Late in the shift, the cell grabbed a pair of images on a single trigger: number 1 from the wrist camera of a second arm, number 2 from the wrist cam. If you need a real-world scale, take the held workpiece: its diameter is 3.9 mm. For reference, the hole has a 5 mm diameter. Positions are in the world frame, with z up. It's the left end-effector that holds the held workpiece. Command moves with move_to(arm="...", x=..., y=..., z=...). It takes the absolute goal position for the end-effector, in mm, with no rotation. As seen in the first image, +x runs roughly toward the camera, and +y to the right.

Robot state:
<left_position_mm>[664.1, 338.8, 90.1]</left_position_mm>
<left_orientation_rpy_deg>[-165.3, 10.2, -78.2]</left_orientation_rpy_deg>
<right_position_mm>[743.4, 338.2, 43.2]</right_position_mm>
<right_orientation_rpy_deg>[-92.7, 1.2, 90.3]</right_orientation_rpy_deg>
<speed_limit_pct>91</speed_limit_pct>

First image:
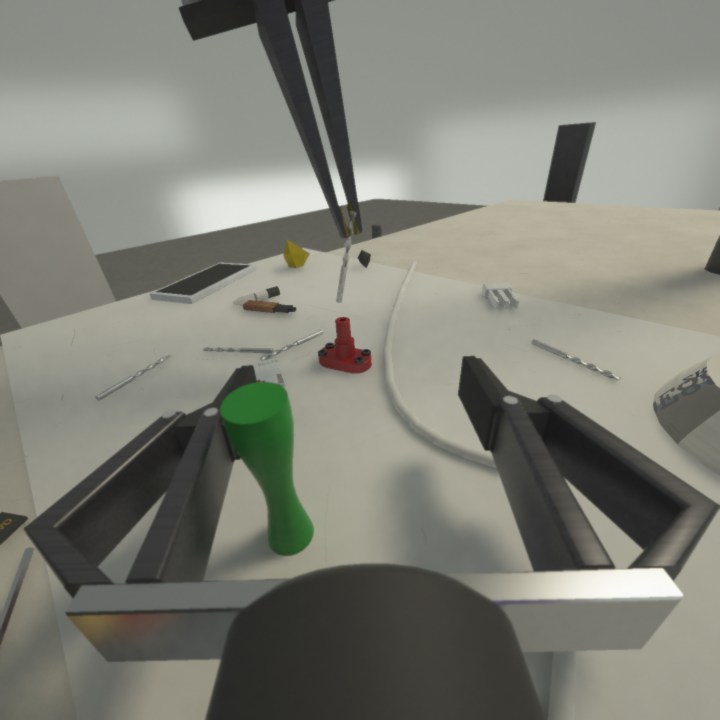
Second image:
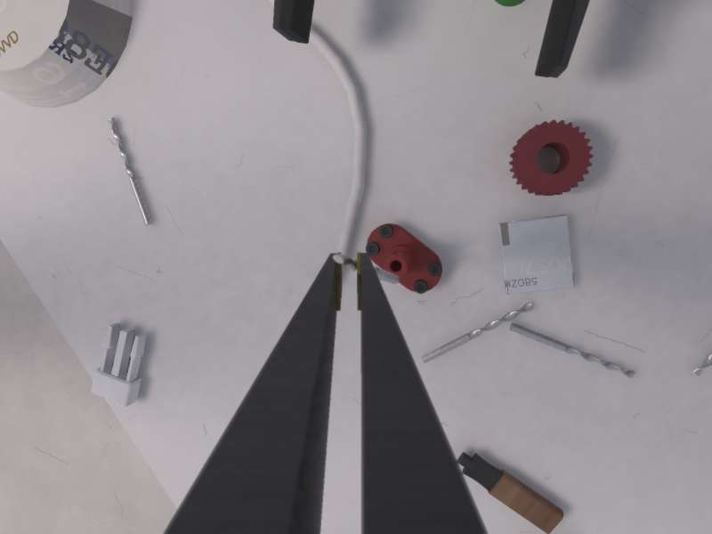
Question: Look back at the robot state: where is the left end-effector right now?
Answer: [664.1, 338.8, 90.1]
